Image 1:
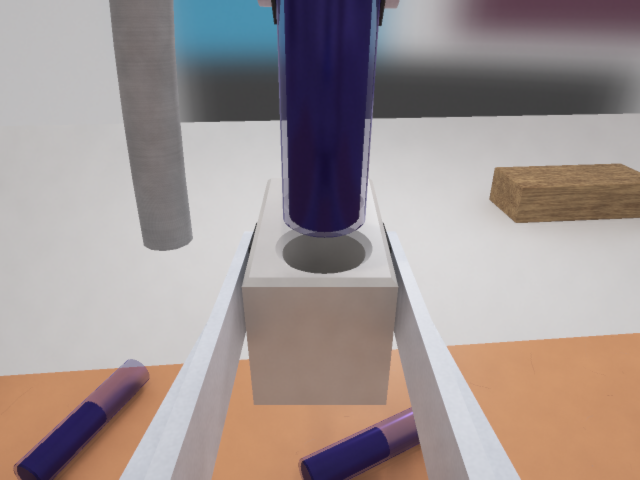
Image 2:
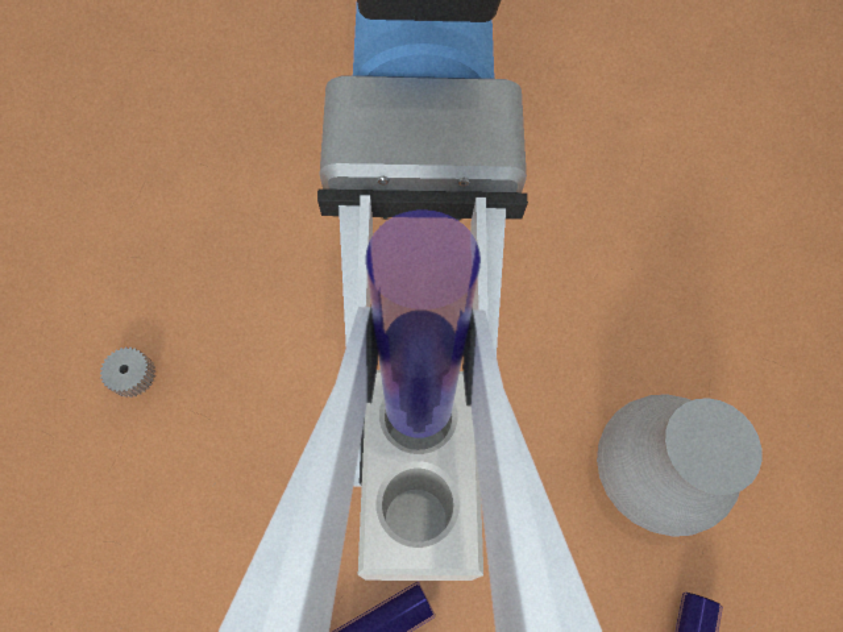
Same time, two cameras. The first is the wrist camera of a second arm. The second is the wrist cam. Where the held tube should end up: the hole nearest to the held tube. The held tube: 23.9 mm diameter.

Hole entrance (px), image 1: x=323, y=246
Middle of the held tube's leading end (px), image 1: x=324, y=219
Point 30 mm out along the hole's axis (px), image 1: x=324, y=151
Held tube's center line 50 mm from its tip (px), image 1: x=327, y=32
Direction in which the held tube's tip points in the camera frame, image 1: [-0.01, 0.86, 0.51]
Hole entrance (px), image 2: x=418, y=414
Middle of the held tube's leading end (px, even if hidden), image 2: x=419, y=405
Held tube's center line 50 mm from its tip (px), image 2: x=420, y=353
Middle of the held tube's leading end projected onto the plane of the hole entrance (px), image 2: x=418, y=413
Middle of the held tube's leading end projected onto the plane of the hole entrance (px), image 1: x=324, y=247
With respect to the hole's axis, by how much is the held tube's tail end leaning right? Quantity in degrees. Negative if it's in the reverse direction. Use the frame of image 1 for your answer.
1
